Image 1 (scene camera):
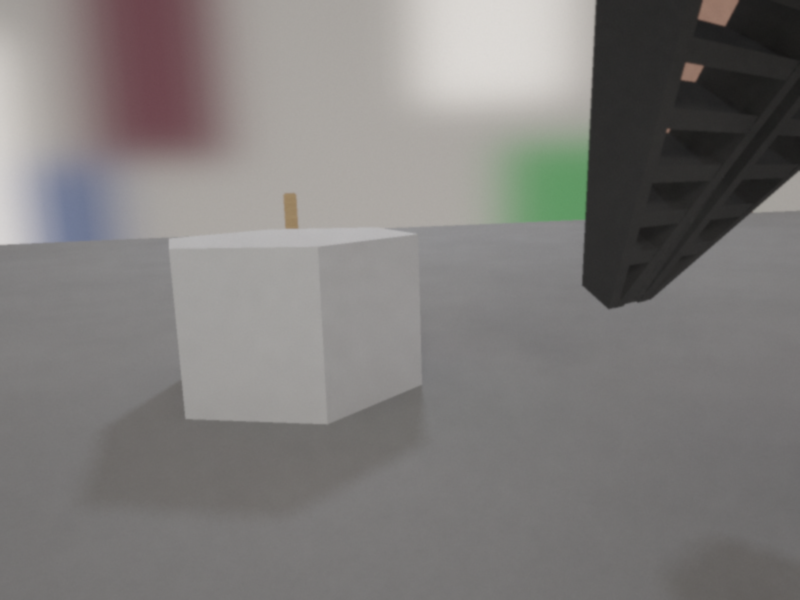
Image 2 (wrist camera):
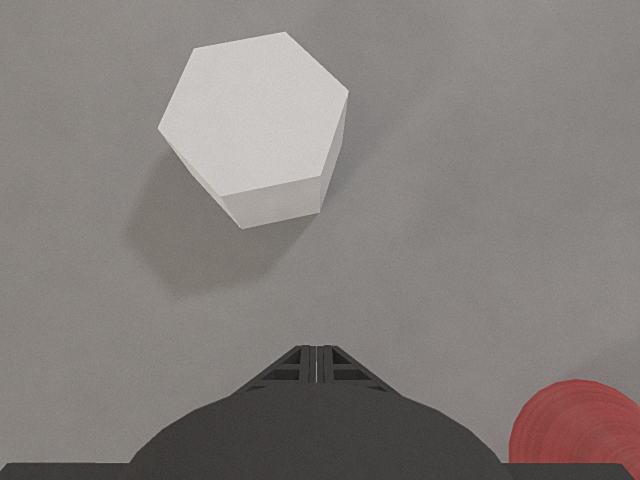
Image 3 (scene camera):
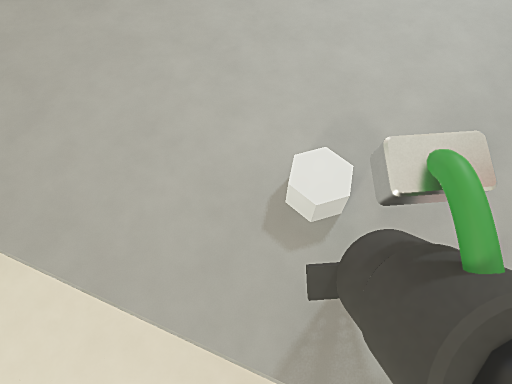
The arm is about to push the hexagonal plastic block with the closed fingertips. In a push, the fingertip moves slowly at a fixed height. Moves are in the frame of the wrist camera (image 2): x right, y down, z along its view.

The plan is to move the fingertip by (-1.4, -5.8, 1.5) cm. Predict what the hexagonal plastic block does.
It slides along with almost no turn.

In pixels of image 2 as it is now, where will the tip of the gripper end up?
(273, 165)
